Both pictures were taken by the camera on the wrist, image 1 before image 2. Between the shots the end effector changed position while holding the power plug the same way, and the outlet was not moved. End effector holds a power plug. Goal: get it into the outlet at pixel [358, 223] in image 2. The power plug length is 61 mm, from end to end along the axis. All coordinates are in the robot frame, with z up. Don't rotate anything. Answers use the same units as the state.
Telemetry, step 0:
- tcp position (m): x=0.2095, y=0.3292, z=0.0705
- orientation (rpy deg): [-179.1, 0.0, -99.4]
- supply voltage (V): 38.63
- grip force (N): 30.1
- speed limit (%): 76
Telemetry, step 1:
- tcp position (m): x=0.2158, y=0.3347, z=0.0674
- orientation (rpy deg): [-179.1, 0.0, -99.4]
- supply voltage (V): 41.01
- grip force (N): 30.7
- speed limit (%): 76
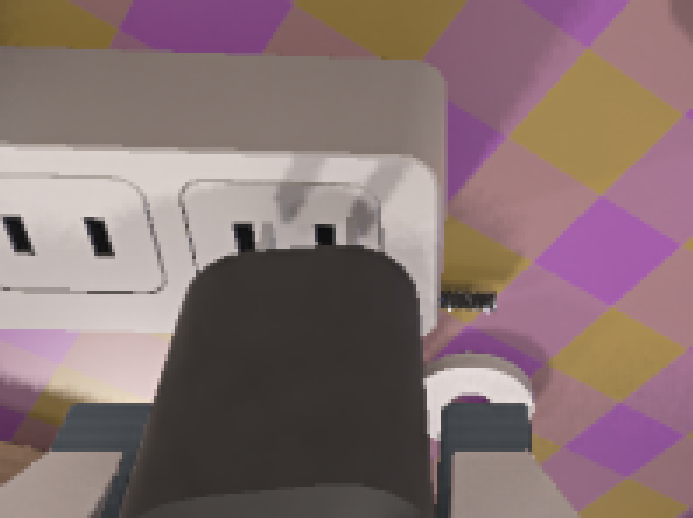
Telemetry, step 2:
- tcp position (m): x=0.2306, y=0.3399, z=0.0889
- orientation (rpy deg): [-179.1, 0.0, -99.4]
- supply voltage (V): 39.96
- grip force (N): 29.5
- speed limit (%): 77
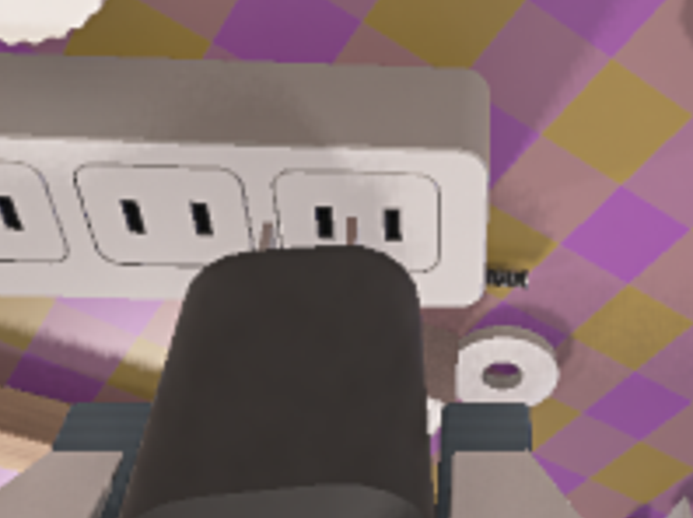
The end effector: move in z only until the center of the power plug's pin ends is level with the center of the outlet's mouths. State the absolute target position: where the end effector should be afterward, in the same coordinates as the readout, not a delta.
x=0.2306, y=0.3399, z=0.0662

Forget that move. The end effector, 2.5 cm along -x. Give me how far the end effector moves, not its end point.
x=-0.0250, y=0.0000, z=0.0000

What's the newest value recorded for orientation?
[-179.1, 0.0, -99.4]
